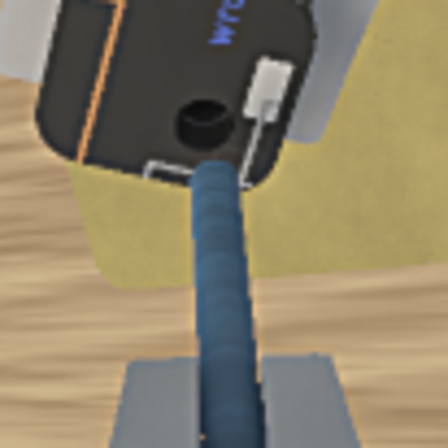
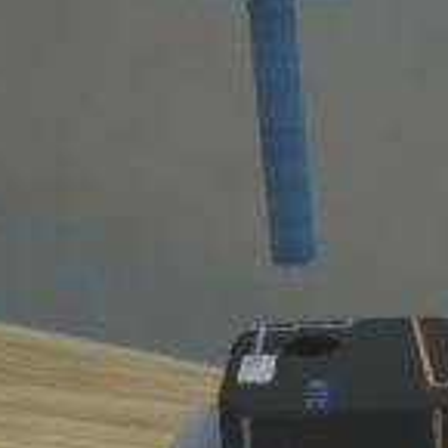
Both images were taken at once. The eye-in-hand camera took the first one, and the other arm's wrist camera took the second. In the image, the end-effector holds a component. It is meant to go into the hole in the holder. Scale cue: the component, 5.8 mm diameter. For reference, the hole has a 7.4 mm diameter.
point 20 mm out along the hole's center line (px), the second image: [300, 190]
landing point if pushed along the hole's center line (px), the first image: [212, 132]
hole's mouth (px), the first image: [204, 126]
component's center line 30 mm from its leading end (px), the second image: [272, 20]
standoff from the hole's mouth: 11 mm
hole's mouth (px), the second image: [309, 345]
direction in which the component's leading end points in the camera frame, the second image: [0.09, 0.99, 0.11]
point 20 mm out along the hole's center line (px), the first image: [207, 217]
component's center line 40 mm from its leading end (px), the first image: [233, 436]
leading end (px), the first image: [214, 180]
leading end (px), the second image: [294, 260]
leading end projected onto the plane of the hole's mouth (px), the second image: [300, 343]
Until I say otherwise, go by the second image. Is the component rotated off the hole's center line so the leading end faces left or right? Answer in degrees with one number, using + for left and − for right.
-2
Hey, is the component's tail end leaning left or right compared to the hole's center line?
left
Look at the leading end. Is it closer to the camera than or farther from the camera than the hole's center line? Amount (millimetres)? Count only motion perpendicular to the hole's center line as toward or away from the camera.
farther, 1 mm
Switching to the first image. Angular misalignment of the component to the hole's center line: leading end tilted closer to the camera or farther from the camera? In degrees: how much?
closer, 2°
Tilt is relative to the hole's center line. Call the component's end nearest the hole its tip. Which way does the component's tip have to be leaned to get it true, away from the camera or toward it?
Away
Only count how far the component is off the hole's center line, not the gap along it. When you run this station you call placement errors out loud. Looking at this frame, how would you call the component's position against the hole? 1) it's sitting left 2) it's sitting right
2
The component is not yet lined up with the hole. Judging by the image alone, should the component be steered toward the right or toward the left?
Toward the left
